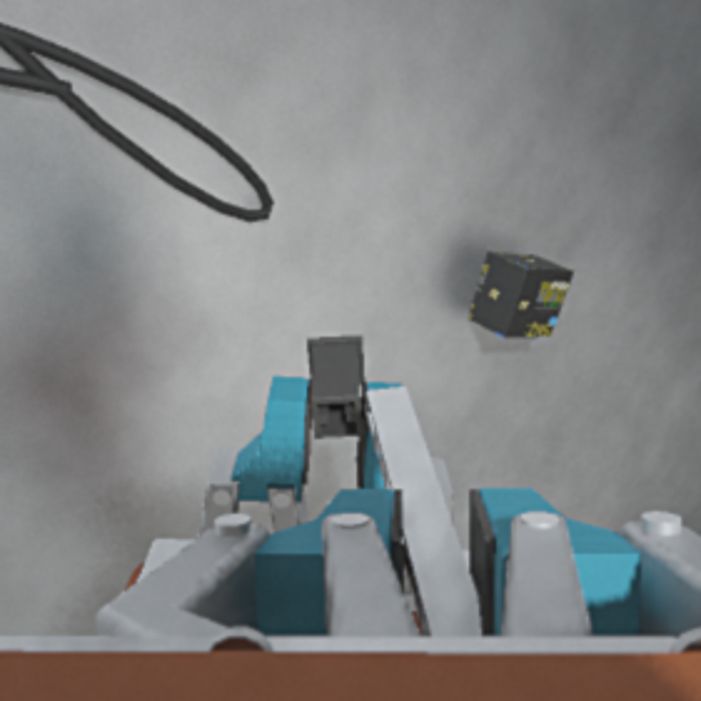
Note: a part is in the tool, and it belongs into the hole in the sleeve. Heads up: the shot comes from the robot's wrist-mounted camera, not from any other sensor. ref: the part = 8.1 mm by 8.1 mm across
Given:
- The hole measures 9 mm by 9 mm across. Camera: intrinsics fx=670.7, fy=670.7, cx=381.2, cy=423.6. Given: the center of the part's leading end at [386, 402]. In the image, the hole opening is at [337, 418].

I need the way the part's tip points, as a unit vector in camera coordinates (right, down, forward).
[-0.17, -0.63, 0.75]
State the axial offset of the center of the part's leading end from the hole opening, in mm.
17.3
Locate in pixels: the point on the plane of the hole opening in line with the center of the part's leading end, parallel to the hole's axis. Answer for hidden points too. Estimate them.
[381, 360]
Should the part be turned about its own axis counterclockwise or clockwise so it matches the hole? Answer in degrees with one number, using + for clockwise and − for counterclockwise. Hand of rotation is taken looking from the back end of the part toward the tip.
0
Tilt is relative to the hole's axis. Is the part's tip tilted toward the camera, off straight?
Yes.
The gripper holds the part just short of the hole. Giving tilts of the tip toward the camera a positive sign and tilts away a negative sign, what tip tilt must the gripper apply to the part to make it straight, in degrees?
-5°
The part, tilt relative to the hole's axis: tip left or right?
left
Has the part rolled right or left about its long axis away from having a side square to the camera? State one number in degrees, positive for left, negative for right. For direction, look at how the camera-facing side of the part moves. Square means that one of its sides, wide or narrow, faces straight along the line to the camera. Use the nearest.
-12
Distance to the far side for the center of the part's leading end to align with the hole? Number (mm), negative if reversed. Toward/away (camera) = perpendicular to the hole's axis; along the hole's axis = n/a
15.3
